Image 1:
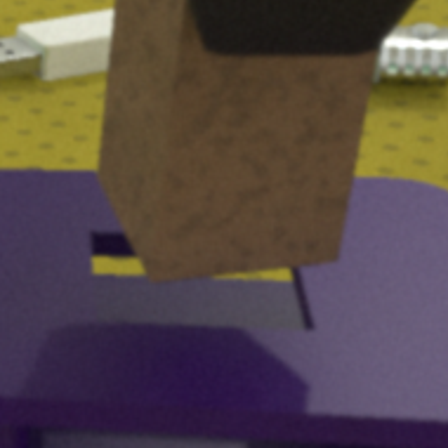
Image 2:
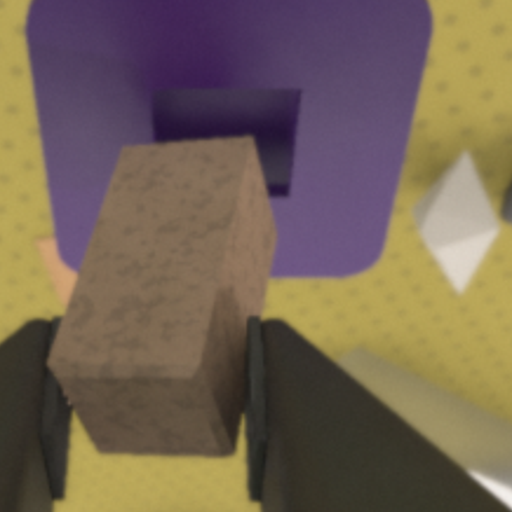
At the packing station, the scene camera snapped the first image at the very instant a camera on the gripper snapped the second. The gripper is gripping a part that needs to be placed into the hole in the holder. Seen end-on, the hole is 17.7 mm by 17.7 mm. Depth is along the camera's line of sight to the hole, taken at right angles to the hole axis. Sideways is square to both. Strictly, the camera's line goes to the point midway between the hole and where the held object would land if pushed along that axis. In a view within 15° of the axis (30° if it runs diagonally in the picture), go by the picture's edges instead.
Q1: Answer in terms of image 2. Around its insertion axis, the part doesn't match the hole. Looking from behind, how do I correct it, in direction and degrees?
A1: Clockwise by 15°
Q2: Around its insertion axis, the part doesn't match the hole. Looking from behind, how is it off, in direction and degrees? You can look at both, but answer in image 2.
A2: Counter-clockwise by 15°
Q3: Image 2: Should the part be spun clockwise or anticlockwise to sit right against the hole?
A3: clockwise
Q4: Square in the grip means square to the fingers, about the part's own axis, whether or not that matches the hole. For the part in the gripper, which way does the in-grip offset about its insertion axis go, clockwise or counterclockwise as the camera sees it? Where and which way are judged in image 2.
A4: counterclockwise
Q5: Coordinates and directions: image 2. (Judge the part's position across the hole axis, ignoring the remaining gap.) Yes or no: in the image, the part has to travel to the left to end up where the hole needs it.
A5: No
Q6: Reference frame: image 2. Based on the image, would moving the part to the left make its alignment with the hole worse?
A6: Yes
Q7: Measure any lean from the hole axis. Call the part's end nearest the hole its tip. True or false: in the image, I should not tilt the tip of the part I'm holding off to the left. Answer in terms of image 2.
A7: False
